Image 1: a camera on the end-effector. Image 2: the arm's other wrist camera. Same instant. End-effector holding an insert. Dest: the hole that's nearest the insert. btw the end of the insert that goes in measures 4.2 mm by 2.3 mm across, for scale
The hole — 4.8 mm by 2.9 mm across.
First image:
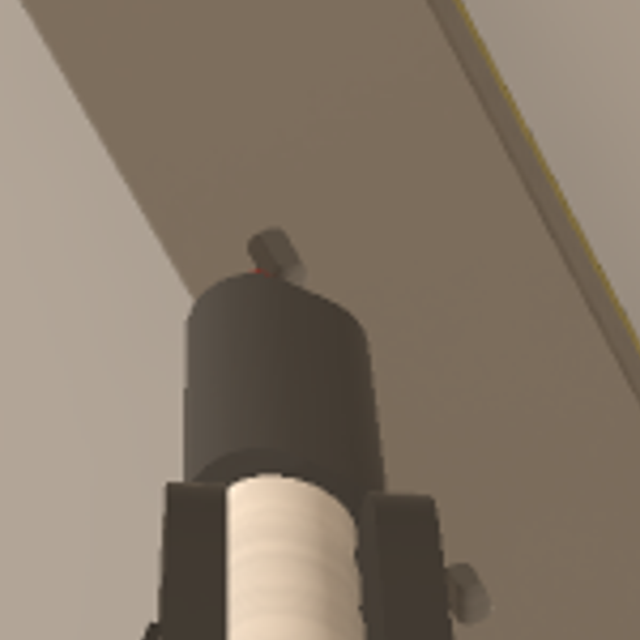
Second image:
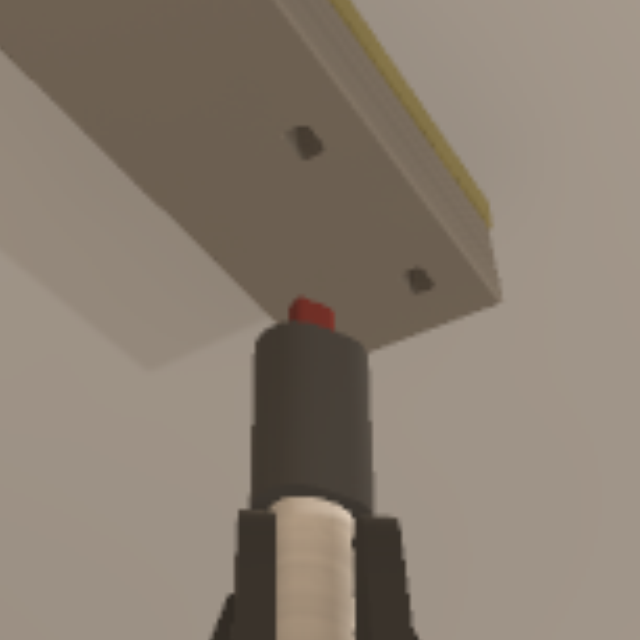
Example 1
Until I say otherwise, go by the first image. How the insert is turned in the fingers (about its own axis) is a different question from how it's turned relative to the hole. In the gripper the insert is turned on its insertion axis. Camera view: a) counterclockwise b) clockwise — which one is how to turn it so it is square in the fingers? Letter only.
a
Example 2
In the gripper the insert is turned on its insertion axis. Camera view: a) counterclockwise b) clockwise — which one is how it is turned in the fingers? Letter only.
b
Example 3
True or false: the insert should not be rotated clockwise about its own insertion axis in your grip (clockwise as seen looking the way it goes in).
True
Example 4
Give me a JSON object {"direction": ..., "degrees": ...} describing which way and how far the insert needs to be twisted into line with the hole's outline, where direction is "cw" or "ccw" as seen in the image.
{"direction": "cw", "degrees": 33}
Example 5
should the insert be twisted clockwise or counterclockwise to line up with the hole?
clockwise
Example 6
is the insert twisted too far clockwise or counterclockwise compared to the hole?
counterclockwise
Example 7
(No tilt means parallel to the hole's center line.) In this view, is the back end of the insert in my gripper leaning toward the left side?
No
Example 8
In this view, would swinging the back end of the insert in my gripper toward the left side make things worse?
No
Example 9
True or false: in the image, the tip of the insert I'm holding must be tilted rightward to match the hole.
True
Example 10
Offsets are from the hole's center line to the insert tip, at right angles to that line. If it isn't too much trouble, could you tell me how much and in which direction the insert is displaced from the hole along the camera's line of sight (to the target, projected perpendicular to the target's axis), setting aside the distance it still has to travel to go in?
4.0 mm toward the camera
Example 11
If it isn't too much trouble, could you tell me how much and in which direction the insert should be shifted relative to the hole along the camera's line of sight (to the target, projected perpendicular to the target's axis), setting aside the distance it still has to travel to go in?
4.0 mm away from the camera
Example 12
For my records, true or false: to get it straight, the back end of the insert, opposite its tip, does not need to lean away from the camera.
True
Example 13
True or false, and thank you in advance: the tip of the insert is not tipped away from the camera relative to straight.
True
